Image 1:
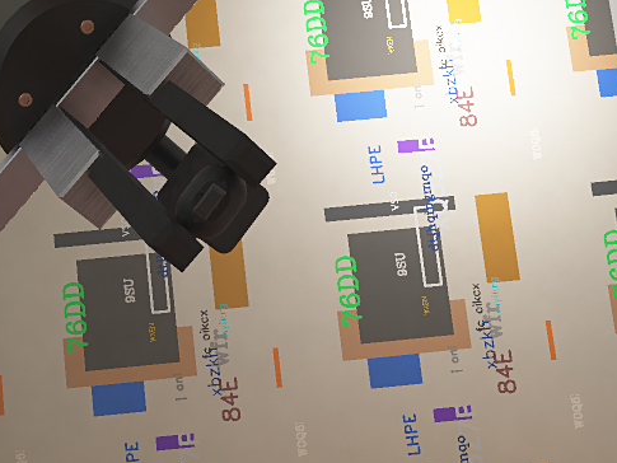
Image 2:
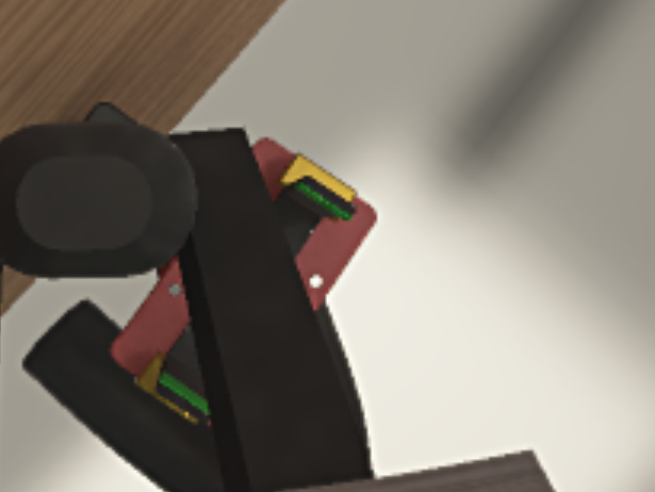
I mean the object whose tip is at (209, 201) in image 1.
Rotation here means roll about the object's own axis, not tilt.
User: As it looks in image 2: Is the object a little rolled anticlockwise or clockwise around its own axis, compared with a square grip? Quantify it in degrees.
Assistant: Clockwise, 4 degrees

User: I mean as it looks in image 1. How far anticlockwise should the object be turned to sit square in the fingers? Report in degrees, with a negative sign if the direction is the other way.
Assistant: -4

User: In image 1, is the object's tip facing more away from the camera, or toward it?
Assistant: Toward
